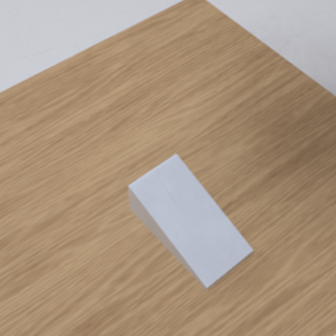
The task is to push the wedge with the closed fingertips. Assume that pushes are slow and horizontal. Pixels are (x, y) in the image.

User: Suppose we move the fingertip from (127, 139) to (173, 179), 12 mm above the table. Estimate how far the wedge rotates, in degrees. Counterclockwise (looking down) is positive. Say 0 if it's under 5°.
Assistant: -12
